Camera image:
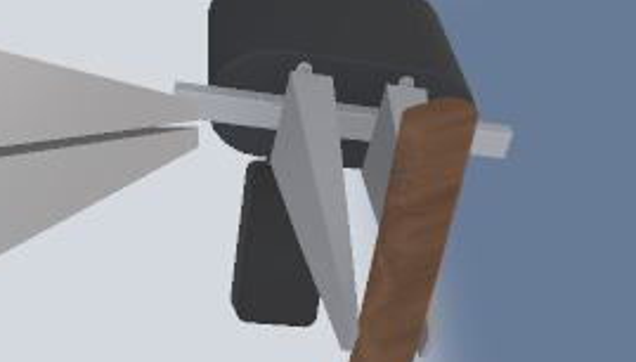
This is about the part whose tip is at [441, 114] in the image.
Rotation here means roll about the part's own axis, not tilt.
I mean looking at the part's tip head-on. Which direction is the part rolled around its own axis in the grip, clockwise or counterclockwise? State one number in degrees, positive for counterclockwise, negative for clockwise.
28
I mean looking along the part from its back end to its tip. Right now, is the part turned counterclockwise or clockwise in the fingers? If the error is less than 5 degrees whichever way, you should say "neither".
Clockwise
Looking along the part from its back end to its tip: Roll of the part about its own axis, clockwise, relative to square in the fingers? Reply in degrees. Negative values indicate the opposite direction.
28
